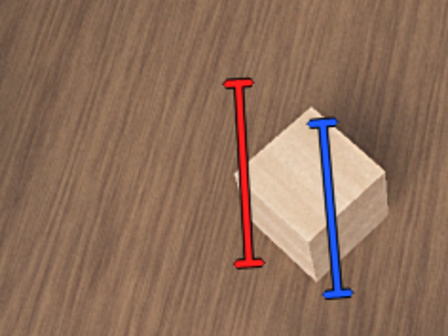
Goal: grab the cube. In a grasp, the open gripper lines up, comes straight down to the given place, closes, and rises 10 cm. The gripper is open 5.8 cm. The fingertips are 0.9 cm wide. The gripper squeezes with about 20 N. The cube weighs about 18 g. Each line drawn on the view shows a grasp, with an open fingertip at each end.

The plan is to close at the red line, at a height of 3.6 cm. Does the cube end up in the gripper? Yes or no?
No
